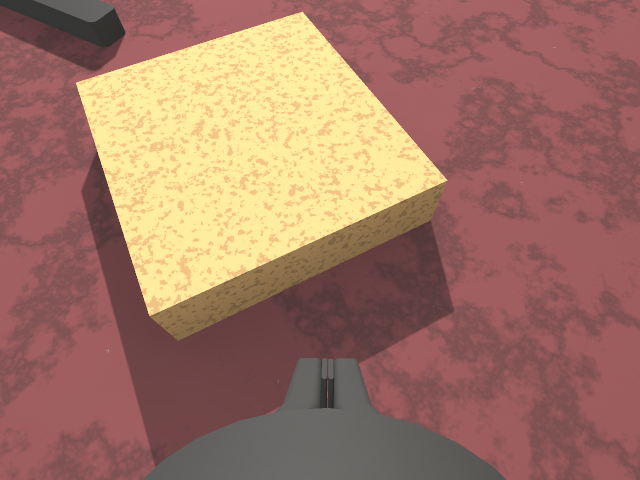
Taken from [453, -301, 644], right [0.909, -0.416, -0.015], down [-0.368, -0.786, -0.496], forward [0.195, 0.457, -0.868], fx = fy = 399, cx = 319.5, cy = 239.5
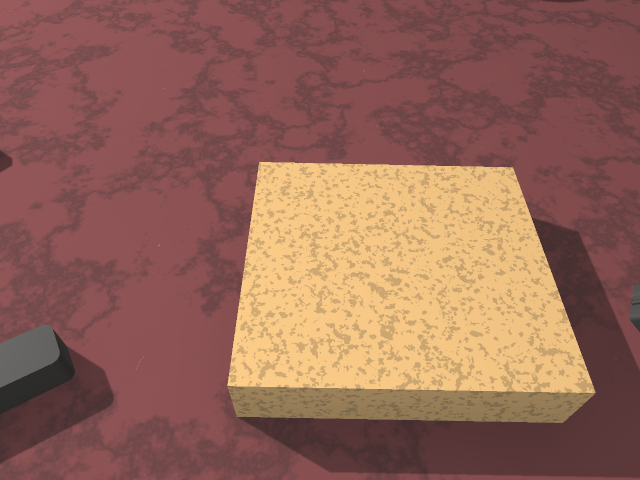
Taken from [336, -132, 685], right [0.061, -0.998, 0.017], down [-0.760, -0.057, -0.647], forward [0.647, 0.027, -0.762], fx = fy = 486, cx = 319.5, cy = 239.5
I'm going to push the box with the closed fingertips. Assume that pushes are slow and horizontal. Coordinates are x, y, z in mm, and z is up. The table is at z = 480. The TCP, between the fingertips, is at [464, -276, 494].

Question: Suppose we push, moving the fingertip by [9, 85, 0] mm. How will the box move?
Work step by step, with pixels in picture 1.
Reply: The push goes from [327, 381] to [266, 198].
In picture 1, it goes mostly up.
The center of mass is at [250, 150].
The push's line passes through the center of mass.
Pushing up, through the center of mass, slides it with almost no turn.
Answer: It slides along with almost no turn.
